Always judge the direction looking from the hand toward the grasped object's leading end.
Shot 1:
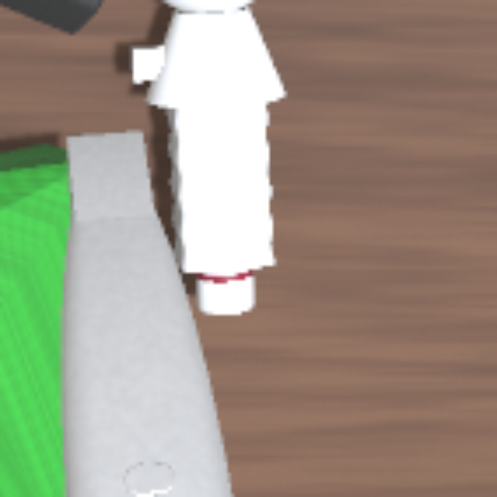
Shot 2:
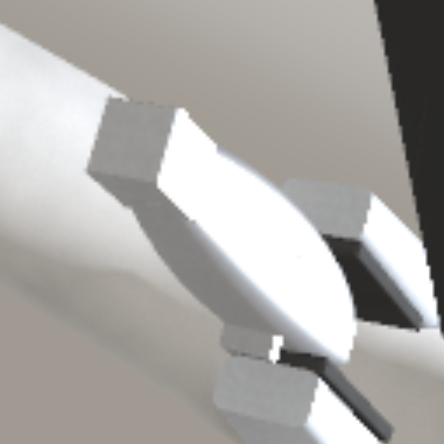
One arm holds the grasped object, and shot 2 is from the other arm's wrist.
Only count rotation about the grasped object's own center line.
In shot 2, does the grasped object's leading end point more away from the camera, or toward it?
Toward

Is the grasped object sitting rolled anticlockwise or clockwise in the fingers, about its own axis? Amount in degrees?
Clockwise, 1°
